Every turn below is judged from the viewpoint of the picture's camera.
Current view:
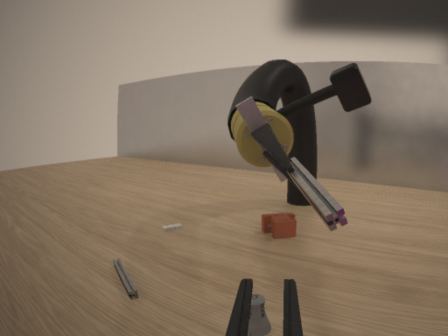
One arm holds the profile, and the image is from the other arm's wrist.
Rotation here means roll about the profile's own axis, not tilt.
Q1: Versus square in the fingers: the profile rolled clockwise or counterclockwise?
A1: clockwise

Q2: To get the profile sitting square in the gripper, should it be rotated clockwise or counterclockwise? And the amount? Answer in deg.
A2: counterclockwise, 8.7°
